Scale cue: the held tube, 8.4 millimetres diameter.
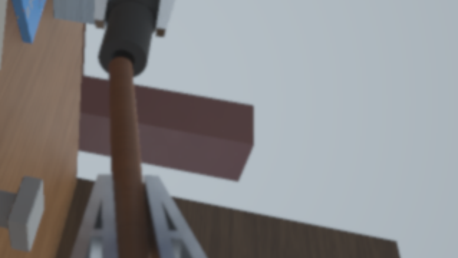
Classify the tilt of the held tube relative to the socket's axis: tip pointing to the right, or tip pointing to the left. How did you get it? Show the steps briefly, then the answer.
Tip at x=120, y=67
50 mm back along its center line: x=126, y=165
If it were straight, that would be at x=94, y=177
The difference has a component of 27.7 px to the right
At about 3.59 px/mm, that's 27.7 / 3.59 = 7.7 mm
Its tail end leans asin(7.7 / 50) = 9° that way, so its tip points to the left
Answer: Left
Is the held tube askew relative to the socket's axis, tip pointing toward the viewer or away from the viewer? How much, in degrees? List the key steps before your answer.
If it were straight, the held tube would be seen about 40° from end-on
It's seen about 33° from end-on
Its tail end leans 40 - 33 = 7° toward the viewer, so its tip points away from the viewer
Answer: Away, 7 degrees
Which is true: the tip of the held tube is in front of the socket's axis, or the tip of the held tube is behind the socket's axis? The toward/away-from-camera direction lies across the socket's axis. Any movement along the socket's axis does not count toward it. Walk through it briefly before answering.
Tip at x=120, y=67, socket at x=122, y=59
Gap along the axis ≈ 8.7 mm
Pushed straight in, it lands at x=123, y=52
Its miss has a component of 7.1 px toward the viewer
Scale that way ≈ 2.14 px/mm
Offset = 7.1 / 2.14 = 3.3 mm
Answer: In front
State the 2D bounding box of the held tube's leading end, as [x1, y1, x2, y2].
[108, 57, 132, 77]
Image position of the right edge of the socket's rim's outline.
x=134, y=62
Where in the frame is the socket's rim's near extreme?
x=124, y=50
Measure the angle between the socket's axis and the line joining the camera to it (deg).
39 degrees
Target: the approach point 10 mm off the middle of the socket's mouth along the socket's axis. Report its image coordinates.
x=118, y=76
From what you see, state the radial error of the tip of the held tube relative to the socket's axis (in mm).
3.3 mm
